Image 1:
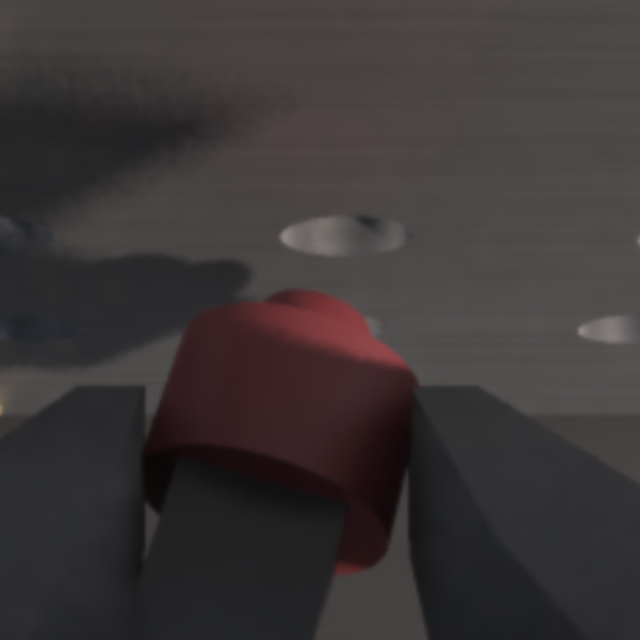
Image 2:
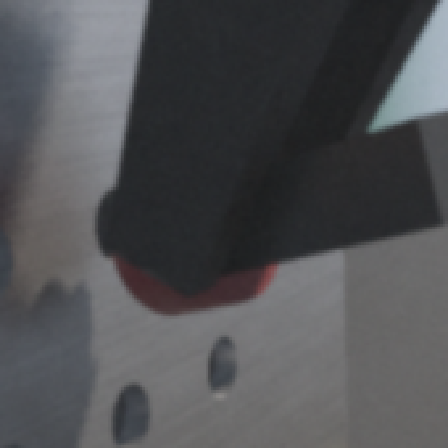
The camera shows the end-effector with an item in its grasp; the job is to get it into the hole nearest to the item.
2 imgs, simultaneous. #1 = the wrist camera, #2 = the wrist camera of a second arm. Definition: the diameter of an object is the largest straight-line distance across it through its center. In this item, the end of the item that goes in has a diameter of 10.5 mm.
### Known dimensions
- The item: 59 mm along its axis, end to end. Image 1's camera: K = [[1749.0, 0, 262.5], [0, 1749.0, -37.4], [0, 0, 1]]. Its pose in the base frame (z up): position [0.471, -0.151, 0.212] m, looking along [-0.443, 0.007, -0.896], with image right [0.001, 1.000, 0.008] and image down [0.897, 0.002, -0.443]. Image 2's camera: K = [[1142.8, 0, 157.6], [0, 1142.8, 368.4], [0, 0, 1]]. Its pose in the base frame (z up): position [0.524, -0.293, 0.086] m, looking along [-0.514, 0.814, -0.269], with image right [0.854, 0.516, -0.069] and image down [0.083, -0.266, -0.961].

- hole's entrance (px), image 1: [346, 236]
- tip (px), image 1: [316, 320]
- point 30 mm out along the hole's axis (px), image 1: [354, 587]
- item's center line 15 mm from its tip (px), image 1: [272, 471]
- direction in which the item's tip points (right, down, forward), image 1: [0.27, -0.72, 0.64]
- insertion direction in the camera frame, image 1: [0.00, -0.90, 0.44]
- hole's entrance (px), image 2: [115, 224]
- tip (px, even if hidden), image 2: [144, 250]
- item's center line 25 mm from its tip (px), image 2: [258, 219]
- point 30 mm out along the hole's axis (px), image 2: [288, 228]
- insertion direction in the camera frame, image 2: [-0.85, -0.08, 0.51]
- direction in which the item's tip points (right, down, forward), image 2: [-0.64, 0.09, 0.77]
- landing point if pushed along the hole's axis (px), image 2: [108, 249]
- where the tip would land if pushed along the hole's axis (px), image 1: [314, 247]
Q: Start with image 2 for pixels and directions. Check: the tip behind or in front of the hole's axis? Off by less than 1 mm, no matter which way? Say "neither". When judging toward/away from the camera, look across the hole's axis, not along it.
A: in front
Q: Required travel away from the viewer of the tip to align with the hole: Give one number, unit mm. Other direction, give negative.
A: 2
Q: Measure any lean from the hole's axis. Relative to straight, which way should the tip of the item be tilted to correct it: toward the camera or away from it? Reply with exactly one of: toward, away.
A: toward
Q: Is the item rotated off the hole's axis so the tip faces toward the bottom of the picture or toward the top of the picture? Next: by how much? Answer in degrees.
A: 11 degrees down
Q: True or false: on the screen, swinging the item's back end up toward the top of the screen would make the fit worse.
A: True
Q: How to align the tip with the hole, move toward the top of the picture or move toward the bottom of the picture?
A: up
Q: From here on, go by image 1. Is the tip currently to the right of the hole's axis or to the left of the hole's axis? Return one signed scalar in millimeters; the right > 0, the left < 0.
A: -3
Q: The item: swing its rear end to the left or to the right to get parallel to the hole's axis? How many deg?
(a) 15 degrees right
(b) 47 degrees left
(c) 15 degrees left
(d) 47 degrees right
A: a
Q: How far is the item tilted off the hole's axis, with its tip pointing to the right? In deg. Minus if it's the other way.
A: 15
